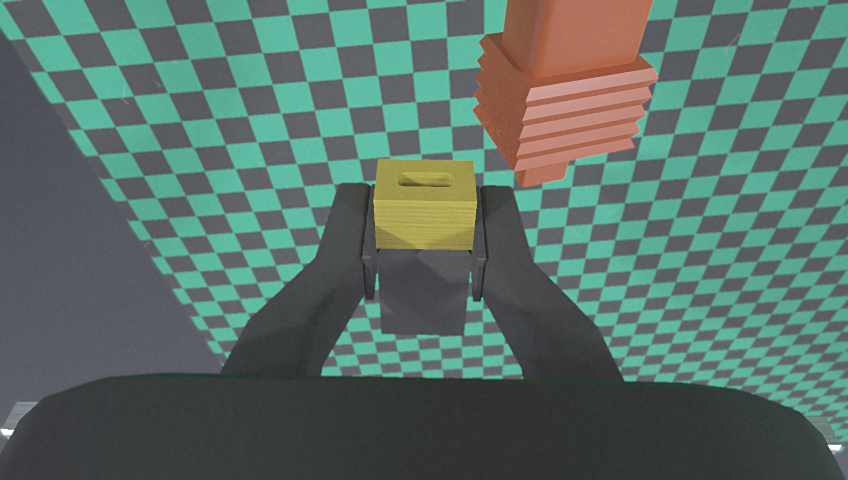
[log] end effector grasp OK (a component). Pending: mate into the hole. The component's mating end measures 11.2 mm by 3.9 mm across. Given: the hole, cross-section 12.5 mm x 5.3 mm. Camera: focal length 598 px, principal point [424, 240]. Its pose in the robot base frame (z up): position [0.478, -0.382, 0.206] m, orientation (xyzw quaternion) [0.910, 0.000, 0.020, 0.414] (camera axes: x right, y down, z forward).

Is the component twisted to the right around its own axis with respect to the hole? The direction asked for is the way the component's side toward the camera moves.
yes
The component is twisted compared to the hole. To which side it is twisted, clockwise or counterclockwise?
Counterclockwise
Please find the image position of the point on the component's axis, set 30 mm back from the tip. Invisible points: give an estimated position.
[566, 56]
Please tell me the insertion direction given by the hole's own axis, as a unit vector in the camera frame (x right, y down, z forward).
[-0.01, 0.73, 0.68]
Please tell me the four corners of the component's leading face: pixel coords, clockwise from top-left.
[514, 177], [557, 168], [564, 178], [521, 187]
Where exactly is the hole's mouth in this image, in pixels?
[425, 179]
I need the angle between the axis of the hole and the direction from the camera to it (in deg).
53°
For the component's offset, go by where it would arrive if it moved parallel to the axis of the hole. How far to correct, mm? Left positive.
26 mm
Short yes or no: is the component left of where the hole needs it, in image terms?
No
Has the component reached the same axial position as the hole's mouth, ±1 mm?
yes
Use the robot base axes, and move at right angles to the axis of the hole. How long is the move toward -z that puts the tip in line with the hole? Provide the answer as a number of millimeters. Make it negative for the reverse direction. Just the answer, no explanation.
1
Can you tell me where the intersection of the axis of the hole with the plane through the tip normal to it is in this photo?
[425, 176]
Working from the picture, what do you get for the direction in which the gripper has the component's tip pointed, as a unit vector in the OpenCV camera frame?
[-0.03, 0.69, 0.72]
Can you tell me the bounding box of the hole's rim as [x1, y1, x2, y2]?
[397, 171, 453, 187]
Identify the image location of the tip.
[539, 178]
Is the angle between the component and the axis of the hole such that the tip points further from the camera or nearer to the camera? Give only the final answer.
further
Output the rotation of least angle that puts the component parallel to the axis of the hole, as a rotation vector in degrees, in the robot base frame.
[-3, 0, 1]
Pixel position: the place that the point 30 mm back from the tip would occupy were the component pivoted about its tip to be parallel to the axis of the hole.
[562, 52]
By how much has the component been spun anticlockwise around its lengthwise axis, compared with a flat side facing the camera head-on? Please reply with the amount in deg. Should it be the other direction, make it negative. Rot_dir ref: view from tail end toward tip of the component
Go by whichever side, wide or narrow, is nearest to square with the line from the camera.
34
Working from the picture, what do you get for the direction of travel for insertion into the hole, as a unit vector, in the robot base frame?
[0.00, -1.00, 0.10]
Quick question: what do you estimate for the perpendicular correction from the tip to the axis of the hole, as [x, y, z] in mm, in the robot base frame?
[-25.7, -0.1, -1.0]
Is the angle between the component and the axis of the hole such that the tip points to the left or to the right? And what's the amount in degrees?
left, 1°
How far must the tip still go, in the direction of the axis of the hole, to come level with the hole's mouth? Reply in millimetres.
1 mm
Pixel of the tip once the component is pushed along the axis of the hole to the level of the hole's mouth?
[539, 180]
